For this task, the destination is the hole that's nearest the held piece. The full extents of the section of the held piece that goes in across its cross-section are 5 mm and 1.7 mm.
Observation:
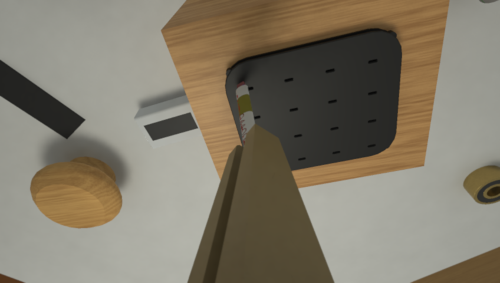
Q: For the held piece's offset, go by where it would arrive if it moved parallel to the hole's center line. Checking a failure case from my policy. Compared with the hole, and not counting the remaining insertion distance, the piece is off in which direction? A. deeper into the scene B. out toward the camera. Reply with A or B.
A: B
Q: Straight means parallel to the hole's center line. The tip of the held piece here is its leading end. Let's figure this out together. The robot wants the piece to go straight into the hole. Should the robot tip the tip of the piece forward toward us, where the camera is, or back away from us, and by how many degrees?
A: Back away from us, 7.4 degrees.
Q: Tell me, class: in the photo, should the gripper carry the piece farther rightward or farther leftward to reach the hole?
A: It should carry it farther rightward.
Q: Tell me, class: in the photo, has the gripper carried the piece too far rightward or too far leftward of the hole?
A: It has carried it too far leftward.
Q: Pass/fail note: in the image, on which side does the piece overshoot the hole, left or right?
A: Left
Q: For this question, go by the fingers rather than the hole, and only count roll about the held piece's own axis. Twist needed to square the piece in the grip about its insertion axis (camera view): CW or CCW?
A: CCW
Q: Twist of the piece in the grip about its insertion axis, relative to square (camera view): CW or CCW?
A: CW
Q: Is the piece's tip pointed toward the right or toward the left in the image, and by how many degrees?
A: Toward the left, 5.4°
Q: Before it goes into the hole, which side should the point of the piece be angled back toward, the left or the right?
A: It should be angled back toward the right.
